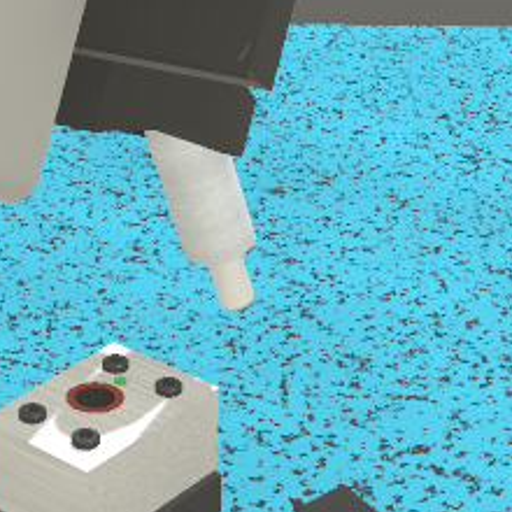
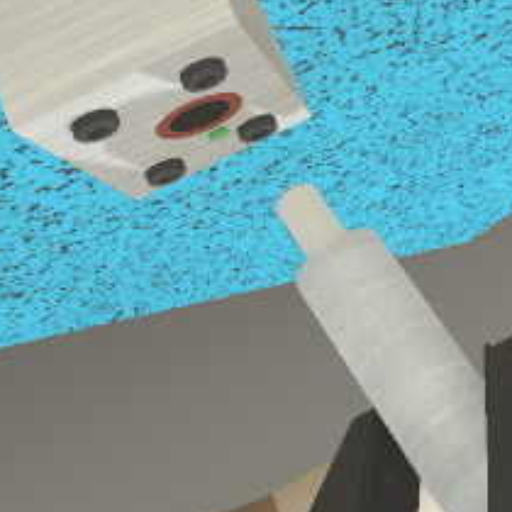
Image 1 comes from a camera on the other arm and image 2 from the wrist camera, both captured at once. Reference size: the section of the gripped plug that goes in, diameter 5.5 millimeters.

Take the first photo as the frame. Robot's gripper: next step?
Swing the gripped plug's tail end 17° right and 3° away from the camera, pivoting on its tip. Shift the gripped plug 21.5 mm left and 28.1 mm toward the camera. Then slide it straight in.
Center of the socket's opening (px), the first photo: [95, 397]
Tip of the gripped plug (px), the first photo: [238, 303]
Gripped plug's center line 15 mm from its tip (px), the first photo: [213, 224]
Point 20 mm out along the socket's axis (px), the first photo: [94, 276]
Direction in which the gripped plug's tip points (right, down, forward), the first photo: [0.32, 0.84, 0.44]
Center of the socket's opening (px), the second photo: [199, 116]
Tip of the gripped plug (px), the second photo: [292, 194]
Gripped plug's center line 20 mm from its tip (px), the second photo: [378, 319]
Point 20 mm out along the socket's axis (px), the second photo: [280, 309]
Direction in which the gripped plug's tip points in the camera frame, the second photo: [-0.56, -0.67, 0.49]
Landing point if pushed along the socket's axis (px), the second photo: [290, 189]
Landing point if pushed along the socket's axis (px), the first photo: [238, 307]
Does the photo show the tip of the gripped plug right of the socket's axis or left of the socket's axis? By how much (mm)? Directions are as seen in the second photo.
5.7 mm right
